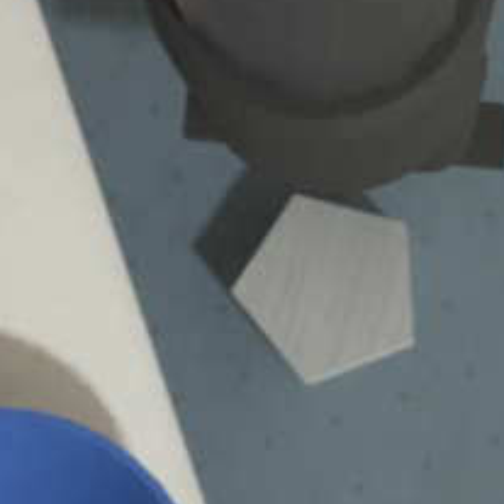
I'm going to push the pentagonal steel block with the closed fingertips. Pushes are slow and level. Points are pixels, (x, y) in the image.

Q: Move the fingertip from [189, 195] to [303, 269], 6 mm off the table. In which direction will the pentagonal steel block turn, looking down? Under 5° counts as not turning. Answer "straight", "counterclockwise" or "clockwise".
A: straight
